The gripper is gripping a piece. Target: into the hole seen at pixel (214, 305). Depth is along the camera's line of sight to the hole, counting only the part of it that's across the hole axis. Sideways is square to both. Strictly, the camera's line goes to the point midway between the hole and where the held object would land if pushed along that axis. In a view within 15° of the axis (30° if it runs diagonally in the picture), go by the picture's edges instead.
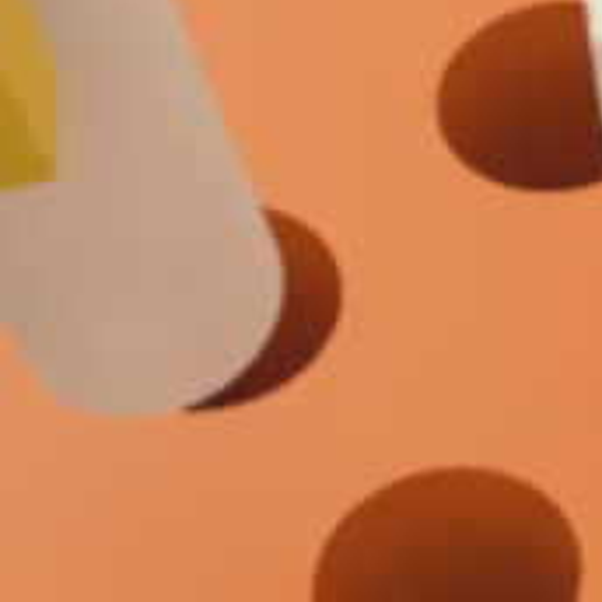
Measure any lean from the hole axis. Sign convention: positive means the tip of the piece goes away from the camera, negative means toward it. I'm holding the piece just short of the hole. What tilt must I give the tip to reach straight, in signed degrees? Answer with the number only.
-5
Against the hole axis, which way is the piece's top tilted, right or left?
left
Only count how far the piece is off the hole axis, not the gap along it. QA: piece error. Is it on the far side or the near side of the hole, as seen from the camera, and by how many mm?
Near side, 11.7 mm
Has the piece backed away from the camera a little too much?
No
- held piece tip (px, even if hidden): [153, 307]
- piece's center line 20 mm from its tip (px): [65, 120]
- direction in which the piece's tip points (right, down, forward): [0.07, 0.60, 0.80]
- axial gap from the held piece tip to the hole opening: 16.5 mm
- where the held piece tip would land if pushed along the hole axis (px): [200, 470]
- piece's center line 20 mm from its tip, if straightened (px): [89, 88]
